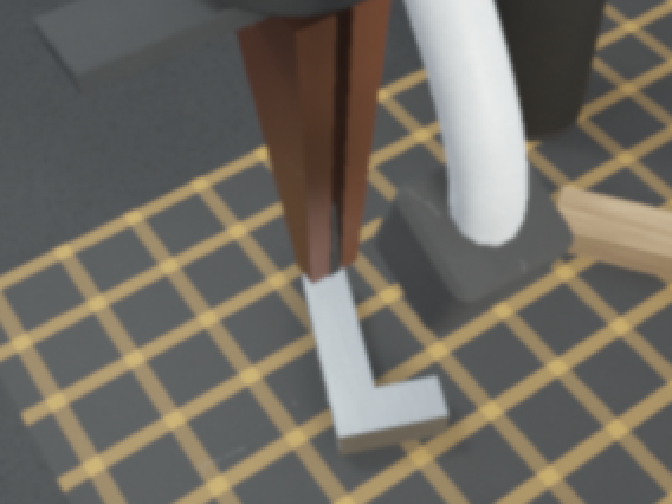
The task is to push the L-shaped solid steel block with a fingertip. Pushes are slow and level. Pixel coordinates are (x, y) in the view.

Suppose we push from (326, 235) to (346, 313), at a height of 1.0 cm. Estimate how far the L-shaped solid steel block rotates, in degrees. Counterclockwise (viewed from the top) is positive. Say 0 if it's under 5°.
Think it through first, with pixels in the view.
In the view, it goes mostly down.
The center of mass is at (358, 370).
The push's line passes through the center of mass.
Pushing down, through the center of mass, slides it with almost no turn.
Answer: 0
